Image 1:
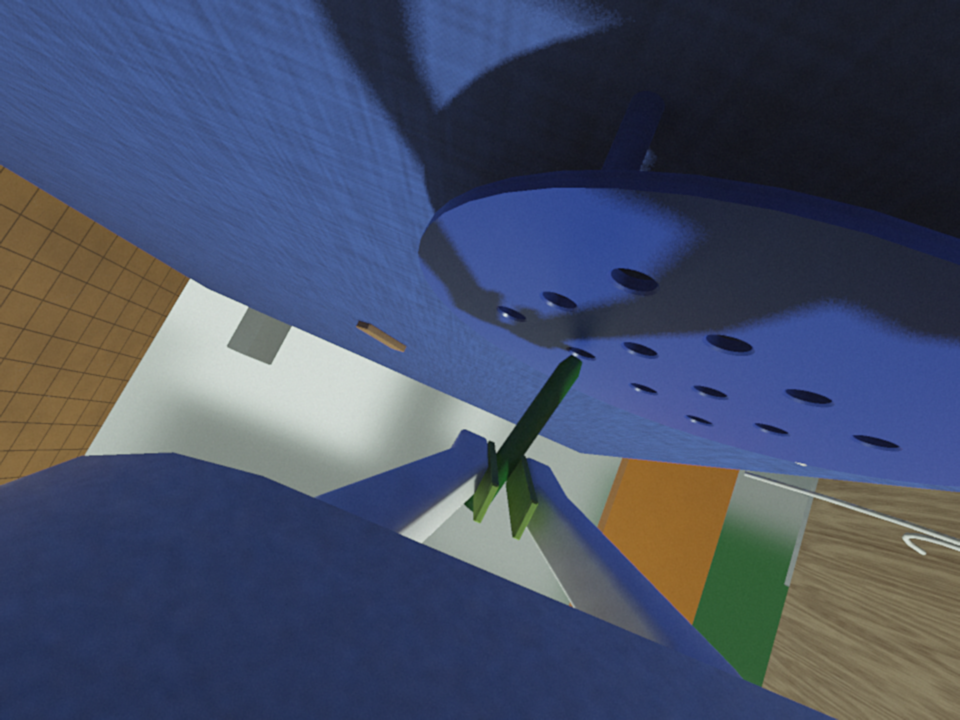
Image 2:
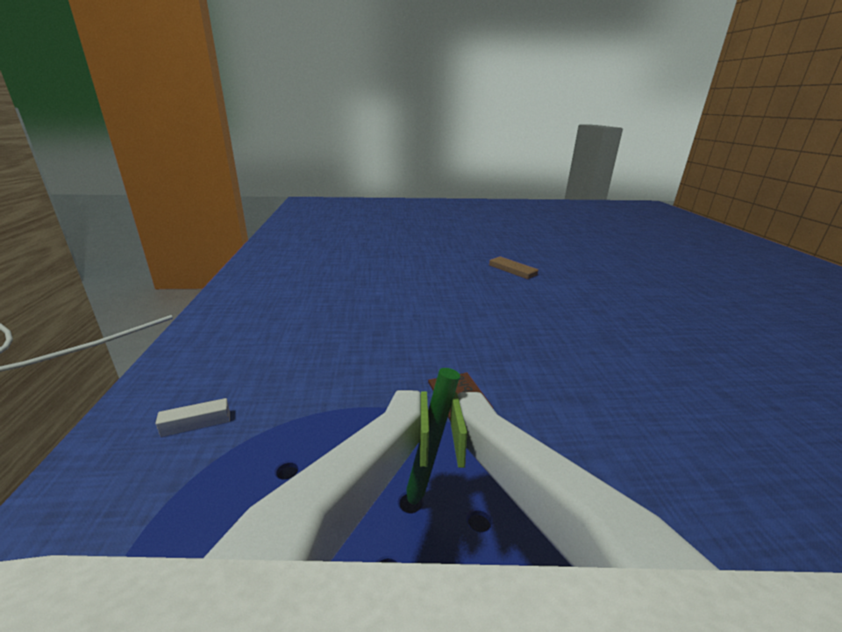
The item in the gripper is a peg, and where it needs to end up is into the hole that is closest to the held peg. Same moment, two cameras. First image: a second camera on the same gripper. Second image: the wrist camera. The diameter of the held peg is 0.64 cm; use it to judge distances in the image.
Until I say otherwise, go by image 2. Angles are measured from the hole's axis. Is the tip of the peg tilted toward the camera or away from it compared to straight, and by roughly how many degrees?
Toward the camera, 7°
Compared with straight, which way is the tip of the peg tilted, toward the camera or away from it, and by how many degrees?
Toward the camera, 7°
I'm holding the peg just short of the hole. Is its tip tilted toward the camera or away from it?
Toward the camera.
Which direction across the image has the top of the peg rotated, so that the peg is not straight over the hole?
Right
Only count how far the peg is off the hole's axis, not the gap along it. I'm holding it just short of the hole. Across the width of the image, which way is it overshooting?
To the right.
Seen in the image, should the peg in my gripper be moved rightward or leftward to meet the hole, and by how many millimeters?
Leftward, 0.8 mm
